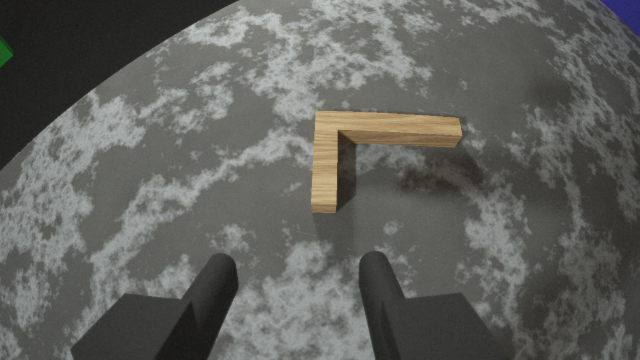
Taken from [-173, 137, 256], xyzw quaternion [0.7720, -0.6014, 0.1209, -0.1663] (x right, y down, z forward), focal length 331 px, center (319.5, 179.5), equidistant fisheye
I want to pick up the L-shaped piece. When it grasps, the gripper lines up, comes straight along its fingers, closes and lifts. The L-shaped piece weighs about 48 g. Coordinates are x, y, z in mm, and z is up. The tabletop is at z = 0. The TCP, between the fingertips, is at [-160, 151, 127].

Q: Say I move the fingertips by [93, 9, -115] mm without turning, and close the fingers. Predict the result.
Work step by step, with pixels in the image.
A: Open fingertips: [299, 178] and [357, 176]
Their height above the table: 13 mm
Way in: clear.
The fingers overlap it by 17 mm from their tips.
Width at the pads: 19 mm
Once gripped, the pads press on it head-on.
Weight: about 48 g
Center of mass: [368, 142]
The pads can hold that.
Answer: It's held firmly, and lifts cleanly.
